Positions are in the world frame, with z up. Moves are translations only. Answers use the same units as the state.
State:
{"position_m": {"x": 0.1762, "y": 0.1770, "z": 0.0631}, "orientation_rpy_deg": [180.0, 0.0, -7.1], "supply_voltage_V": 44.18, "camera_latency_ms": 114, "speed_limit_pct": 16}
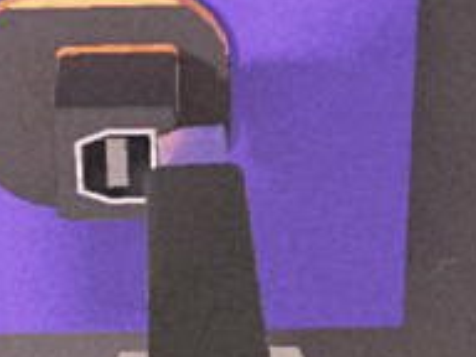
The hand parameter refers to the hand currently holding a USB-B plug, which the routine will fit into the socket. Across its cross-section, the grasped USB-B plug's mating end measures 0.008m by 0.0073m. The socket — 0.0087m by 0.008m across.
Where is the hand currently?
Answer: {"x": 0.1762, "y": 0.1770, "z": 0.0631}

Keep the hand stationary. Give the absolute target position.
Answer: {"x": 0.1762, "y": 0.1770, "z": 0.0631}
